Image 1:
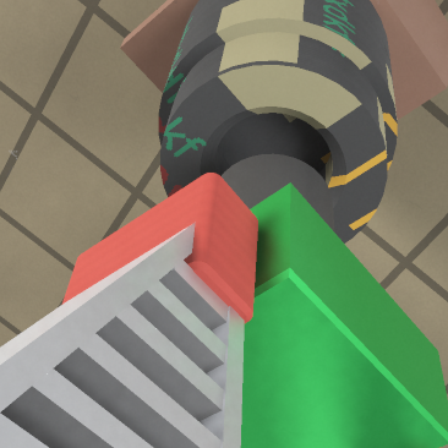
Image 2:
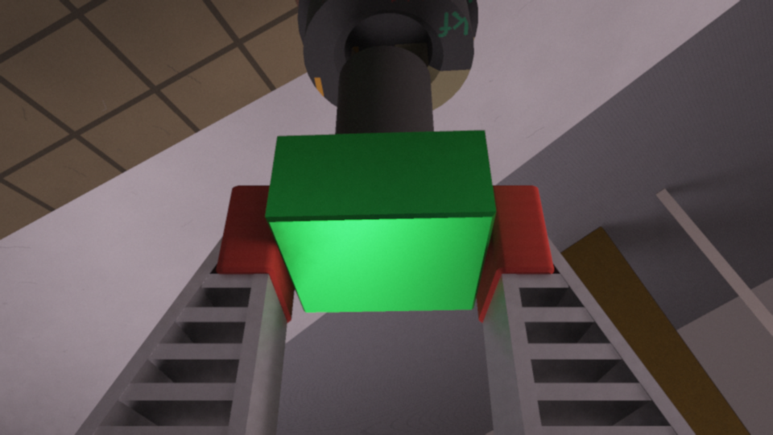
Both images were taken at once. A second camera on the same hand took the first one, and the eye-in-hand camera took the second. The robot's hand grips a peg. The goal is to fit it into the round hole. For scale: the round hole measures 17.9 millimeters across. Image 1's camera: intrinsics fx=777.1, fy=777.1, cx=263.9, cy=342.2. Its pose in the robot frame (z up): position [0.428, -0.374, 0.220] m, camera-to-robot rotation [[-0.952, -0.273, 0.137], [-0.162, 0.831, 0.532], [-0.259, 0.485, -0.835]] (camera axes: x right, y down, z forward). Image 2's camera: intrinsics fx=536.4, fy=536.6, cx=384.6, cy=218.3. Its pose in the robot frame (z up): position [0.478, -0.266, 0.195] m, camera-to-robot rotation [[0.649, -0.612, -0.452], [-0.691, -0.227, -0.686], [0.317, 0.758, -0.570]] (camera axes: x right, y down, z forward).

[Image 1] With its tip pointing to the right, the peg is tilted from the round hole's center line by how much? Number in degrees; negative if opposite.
-2
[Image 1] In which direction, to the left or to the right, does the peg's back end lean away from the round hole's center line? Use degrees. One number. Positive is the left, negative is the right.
-2
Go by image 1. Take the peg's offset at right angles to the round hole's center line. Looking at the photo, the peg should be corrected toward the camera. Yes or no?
Yes
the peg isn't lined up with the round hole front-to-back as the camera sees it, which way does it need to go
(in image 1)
forward, toward the camera
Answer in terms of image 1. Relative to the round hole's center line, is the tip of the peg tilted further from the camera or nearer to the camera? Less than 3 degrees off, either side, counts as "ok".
ok
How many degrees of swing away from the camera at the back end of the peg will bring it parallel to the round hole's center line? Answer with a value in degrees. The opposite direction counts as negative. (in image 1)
1
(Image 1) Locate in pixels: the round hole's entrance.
(272, 174)
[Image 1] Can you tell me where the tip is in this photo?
(271, 208)
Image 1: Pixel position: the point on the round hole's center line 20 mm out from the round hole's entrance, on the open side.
(264, 257)
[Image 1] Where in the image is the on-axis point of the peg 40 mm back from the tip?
(263, 420)
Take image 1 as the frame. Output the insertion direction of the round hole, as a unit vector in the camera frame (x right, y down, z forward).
[0.07, -0.70, 0.71]
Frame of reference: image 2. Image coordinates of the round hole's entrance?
(388, 59)
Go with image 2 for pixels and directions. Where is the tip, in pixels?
(384, 83)
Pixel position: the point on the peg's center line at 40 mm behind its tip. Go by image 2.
(384, 267)
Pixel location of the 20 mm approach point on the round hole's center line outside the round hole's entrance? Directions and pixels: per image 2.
(390, 130)
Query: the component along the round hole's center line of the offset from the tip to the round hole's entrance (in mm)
7.7 mm
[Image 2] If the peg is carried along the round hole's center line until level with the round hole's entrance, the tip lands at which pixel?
(384, 57)
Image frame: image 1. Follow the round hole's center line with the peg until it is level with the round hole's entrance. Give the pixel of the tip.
(274, 179)
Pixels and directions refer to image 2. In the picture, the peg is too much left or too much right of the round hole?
Too much left
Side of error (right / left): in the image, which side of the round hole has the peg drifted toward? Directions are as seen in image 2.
Left
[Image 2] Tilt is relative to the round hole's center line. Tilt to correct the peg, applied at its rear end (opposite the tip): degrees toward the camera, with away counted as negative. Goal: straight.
2°
